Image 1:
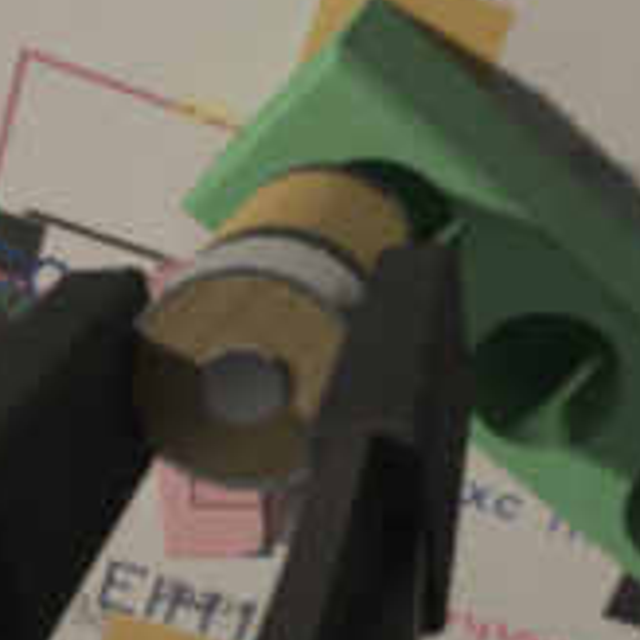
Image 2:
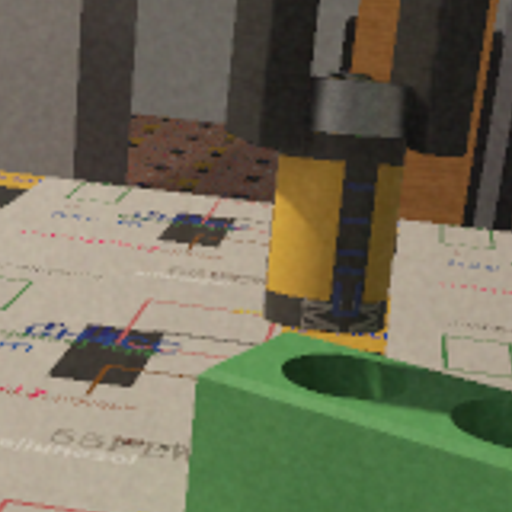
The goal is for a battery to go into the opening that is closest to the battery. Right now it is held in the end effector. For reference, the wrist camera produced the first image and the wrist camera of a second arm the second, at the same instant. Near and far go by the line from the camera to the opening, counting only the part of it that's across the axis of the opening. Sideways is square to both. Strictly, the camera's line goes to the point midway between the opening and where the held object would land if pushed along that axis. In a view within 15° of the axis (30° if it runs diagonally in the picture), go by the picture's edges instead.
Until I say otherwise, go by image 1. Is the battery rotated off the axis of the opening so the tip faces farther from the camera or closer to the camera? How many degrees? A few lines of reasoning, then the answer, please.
If it were straight, the battery would be seen about 28° from end-on
It's seen about 20° from end-on
Its tail end leans 28 - 20 = 8° closer to the camera, so its tip points farther from the camera
Final answer: farther, 8°

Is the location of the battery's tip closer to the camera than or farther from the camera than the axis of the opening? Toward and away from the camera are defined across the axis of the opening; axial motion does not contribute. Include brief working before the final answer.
Image 1: tip at [327, 245], opening at [374, 236]
Image 2: tip at [322, 323], opening at [345, 375]
Let g be the gap along the axis, d the offset away from image 1's camera, and s the offset to the right in image 1
s ≈ -6.2 mm
In image 1 it looks 3.5 mm out along the axis: 0.45 g + 0.89 d + 0.03 s = 3.5
In image 2 it looks 10.3 mm out along the axis: 0.94 g - 0.33 d - 0.02 s = 10.3
Solving: g = 10.4 mm, d = -1.1 mm
Final answer: closer
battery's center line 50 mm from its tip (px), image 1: [245, 382]
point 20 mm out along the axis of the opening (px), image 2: [357, 285]
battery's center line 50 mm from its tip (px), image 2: [349, 80]
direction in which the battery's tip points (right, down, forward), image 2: [-0.08, 0.97, 0.25]
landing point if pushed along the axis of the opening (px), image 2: [317, 369]
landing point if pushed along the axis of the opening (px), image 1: [340, 216]

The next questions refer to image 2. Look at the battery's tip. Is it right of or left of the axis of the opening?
left

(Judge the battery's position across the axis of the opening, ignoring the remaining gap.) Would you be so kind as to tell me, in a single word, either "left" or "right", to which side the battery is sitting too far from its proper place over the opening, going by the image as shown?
left
